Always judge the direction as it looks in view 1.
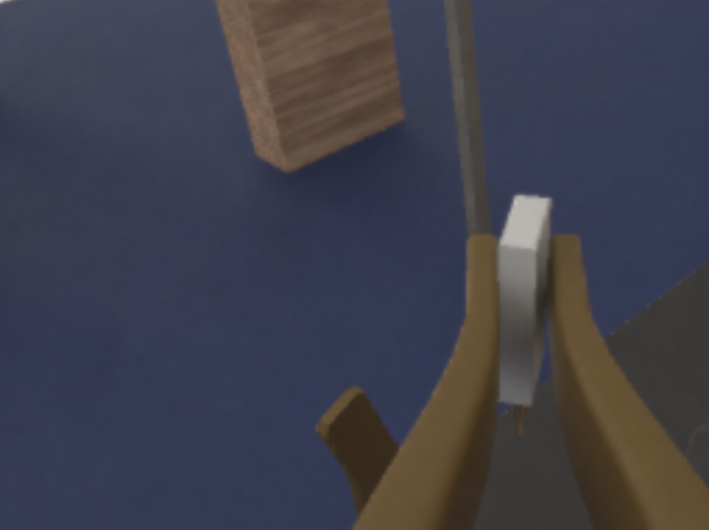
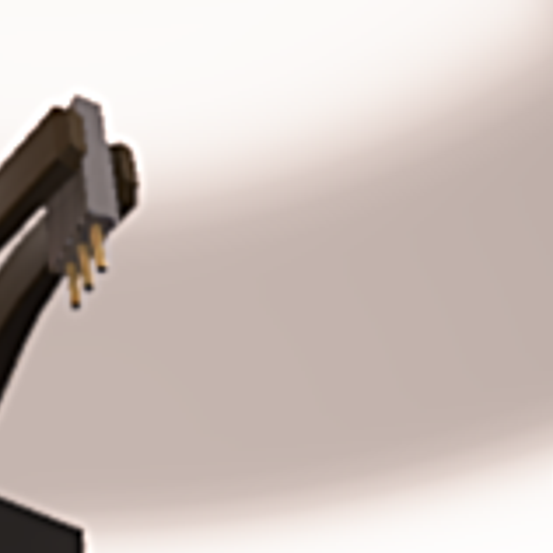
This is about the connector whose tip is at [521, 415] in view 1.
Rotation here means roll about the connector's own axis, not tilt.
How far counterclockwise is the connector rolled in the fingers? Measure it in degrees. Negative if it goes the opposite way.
-12

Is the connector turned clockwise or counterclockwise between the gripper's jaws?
clockwise

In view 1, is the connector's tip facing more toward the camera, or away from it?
away

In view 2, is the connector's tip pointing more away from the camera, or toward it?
toward
